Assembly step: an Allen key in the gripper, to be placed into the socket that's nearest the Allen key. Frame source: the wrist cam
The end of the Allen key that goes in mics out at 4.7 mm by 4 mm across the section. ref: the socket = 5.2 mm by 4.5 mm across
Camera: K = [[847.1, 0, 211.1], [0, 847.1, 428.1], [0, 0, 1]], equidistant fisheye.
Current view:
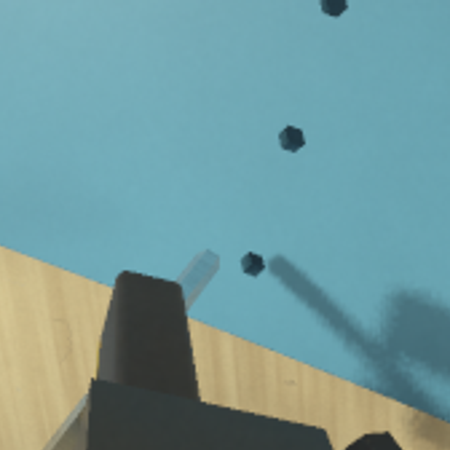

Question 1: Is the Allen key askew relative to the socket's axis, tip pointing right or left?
right
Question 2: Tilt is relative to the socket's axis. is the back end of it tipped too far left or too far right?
left
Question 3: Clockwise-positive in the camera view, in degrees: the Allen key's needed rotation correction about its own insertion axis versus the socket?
-15°
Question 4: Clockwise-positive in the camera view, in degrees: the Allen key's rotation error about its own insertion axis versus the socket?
15°
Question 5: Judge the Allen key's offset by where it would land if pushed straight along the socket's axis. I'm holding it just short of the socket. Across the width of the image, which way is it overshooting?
To the left.
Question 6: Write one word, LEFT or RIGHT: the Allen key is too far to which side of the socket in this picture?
LEFT
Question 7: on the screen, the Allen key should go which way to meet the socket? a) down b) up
a
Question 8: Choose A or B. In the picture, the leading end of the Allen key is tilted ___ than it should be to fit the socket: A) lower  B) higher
B
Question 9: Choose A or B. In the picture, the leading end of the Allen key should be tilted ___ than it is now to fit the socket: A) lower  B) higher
A
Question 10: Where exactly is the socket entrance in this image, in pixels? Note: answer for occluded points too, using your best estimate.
[252, 264]
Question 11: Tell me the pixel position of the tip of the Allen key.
[209, 259]
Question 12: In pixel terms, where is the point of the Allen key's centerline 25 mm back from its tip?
[150, 335]
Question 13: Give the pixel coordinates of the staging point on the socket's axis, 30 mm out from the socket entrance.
[200, 323]
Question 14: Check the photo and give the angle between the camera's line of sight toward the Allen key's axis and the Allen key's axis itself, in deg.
35
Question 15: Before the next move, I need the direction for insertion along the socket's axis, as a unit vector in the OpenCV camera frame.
[0.31, -0.48, 0.82]
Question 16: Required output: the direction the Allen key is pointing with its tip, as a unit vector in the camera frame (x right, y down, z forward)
[0.35, -0.61, 0.71]
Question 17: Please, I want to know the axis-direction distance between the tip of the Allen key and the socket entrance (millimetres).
13.6
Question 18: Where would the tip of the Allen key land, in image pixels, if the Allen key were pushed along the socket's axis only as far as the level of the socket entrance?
[232, 237]
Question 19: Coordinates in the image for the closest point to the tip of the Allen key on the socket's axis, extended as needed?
[231, 288]
